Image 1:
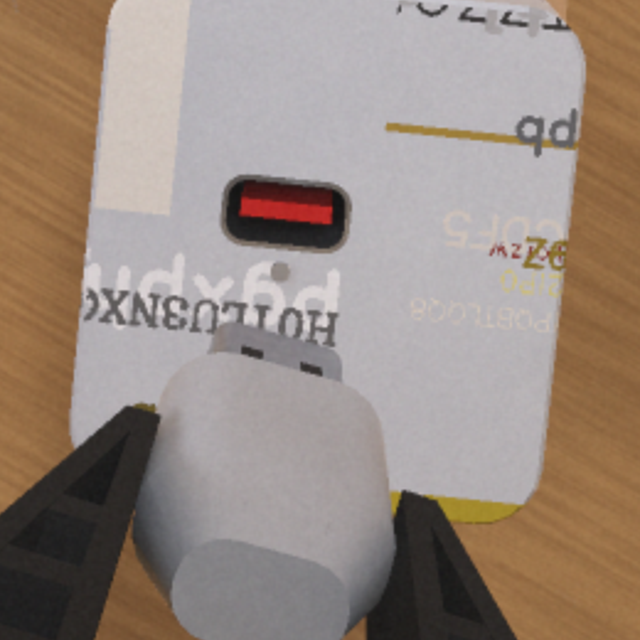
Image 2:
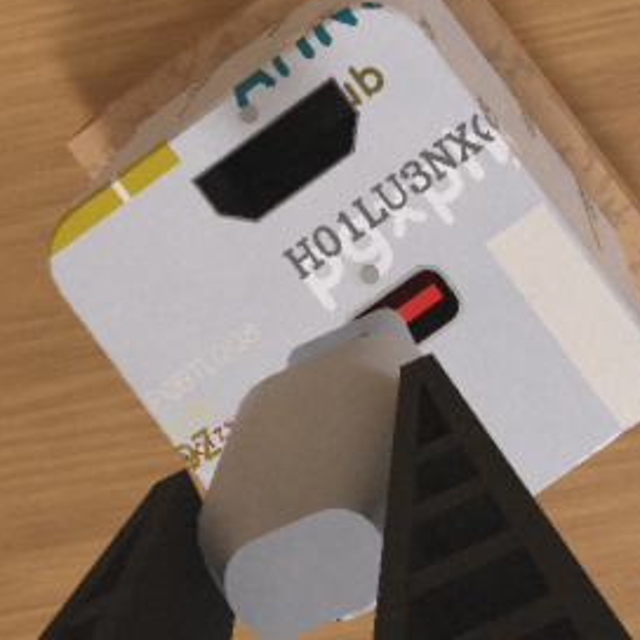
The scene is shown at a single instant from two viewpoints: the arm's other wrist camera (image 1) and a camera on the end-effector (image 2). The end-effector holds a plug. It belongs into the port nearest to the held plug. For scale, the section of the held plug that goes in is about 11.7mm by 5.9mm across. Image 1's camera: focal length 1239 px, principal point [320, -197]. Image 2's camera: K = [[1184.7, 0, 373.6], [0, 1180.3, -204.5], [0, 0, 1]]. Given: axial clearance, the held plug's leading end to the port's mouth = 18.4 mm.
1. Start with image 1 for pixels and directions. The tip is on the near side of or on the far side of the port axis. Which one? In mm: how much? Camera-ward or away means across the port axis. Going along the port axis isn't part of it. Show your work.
Image 1: tip at [273, 364], port at [285, 214]
Image 2: tip at [352, 355], port at [403, 318]
Let g be the gap along the axis, d the offset away from image 1's camera, and s the offset to the right in image 1
s ≈ 0.3 mm
In image 1 it looks 12.6 mm out along the axis: 0.35 g + 0.94 d = 12.6
In image 2 it looks 3.5 mm out along the axis: 0.42 g - 0.69 d + 0.59 s = 3.5
Solving: g = 18.6 mm, d = 6.5 mm
Final answer: far side, 6.5 mm

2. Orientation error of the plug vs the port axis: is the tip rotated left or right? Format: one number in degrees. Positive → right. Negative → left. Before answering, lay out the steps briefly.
Tip at [273, 364]
20 mm back along its center line: [265, 507]
If it were straight, that would be at [259, 502]
The difference has a component of 6.4 px right
At about 13.99 px/mm, that's 6.4 / 13.99 = 0.5 mm
Its rear end leans asin(0.5 / 20) = 1° that way, so its tip points left
Final answer: -1

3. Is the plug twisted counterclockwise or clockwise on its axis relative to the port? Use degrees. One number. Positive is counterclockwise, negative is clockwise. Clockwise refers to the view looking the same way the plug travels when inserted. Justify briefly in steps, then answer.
Across its tip, its midline runs from [209, 346] to [337, 382]
Matched to the port, that would run from [206, 358] to [339, 370]
So it's rolled about 11° clockwise
Final answer: -11
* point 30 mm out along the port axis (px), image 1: [271, 356]
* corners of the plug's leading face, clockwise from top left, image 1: [218, 315], [346, 351], [327, 413], [199, 377]
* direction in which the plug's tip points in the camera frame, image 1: [-0.01, -0.06, 1.00]
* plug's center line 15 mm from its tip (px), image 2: [333, 448]
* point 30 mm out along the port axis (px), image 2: [392, 487]
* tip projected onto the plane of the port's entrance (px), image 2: [365, 271]
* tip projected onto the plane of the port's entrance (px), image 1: [282, 276]

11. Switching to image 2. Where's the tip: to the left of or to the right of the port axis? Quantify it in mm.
left, 4.6 mm

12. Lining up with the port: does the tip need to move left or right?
right
